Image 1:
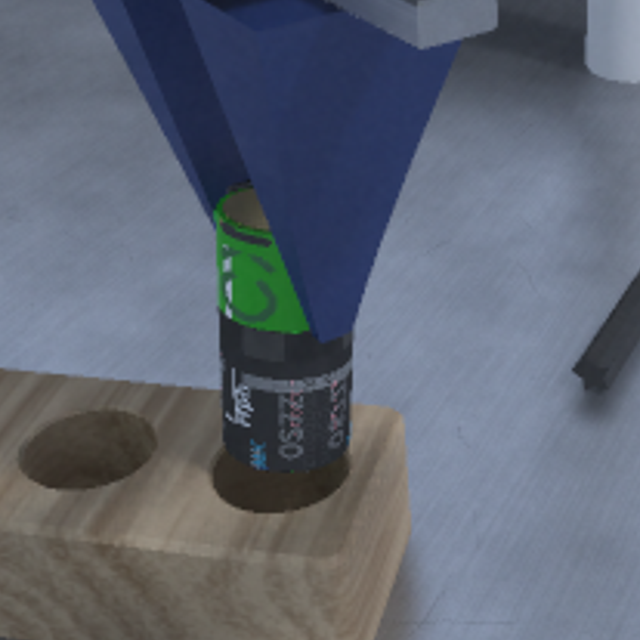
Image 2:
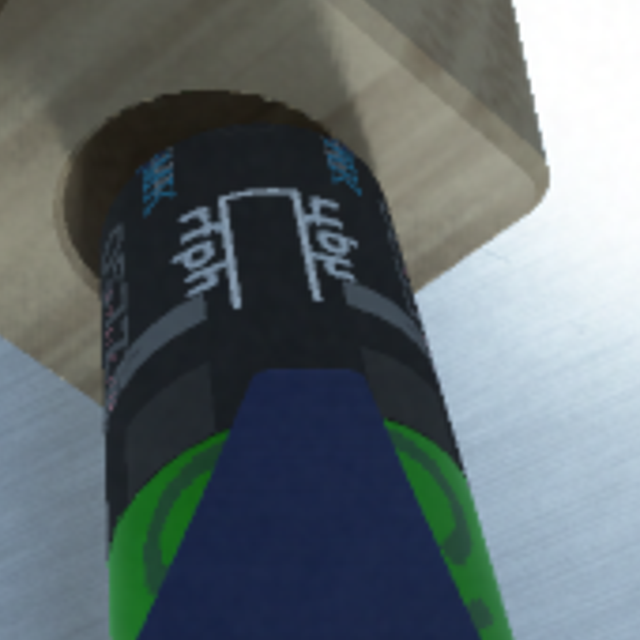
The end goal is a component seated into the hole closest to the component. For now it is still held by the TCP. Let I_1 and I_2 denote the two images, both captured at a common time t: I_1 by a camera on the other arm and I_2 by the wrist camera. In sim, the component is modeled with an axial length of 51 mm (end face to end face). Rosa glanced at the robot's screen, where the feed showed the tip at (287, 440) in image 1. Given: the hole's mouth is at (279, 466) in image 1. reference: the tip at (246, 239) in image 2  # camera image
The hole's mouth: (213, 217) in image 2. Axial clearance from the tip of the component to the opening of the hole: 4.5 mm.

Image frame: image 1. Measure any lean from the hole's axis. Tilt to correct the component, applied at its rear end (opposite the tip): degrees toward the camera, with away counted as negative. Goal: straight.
5°
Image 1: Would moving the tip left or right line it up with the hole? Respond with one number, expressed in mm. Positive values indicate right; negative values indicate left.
-2.3
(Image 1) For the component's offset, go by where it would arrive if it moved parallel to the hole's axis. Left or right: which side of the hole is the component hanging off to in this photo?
right
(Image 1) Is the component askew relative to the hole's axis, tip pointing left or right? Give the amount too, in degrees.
left, 7°
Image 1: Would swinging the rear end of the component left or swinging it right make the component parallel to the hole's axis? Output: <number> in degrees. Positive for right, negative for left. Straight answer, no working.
-7
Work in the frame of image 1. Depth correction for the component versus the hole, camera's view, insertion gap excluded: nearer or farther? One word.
nearer
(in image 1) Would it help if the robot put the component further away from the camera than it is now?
No
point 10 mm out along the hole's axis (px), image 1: (273, 427)
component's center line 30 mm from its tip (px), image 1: (286, 306)
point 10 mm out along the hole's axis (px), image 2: (207, 302)
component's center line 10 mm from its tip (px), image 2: (259, 324)
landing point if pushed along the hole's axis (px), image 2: (247, 204)
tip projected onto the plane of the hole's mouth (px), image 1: (289, 457)
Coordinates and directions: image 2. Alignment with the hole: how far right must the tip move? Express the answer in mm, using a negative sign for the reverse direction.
-3.1
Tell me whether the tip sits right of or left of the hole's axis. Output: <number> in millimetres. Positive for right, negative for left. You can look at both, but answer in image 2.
3.1
